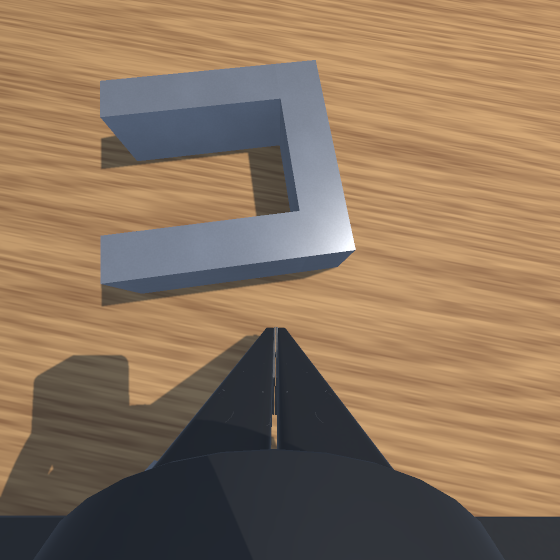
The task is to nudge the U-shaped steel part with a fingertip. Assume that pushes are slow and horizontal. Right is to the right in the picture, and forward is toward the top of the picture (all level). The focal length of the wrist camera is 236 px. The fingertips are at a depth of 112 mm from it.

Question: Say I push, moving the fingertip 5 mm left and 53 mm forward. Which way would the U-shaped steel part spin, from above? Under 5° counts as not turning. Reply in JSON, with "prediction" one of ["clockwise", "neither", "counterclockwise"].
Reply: {"prediction": "neither"}

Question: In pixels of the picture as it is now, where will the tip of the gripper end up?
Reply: [266, 237]

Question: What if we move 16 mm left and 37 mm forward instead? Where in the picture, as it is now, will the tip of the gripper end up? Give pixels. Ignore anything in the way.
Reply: [244, 266]

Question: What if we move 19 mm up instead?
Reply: [275, 345]

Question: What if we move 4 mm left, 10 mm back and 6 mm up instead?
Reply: [267, 366]

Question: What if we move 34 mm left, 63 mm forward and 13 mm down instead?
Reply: [217, 227]

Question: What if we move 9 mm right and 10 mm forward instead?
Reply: [294, 320]
